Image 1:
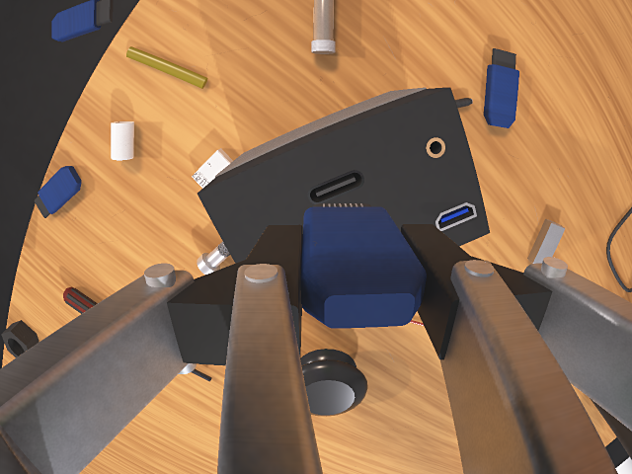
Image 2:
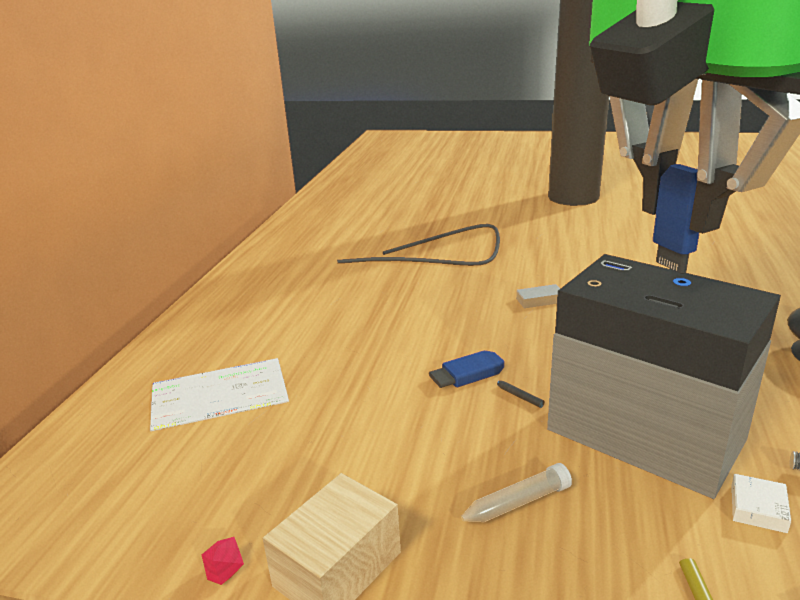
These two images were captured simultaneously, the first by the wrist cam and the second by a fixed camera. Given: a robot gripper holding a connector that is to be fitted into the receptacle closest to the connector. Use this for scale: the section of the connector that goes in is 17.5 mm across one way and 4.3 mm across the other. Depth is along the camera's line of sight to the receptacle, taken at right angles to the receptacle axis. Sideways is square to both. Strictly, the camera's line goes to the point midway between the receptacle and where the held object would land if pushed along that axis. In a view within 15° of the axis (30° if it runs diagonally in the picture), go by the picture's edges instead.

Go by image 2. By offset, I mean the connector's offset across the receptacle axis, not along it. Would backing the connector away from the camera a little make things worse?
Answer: Yes
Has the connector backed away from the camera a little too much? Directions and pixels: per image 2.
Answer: Yes
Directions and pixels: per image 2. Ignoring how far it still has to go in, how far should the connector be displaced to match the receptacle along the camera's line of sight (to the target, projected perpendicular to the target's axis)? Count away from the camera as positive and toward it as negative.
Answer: -1.9 mm
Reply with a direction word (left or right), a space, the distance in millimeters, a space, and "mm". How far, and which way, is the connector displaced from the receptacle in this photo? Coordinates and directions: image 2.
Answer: right 1.0 mm
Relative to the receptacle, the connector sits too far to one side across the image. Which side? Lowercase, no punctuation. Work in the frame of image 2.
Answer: right
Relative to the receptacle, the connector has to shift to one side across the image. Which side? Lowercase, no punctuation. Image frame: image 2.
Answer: left
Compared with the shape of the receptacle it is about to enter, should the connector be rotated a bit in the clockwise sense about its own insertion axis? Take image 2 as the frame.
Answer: No
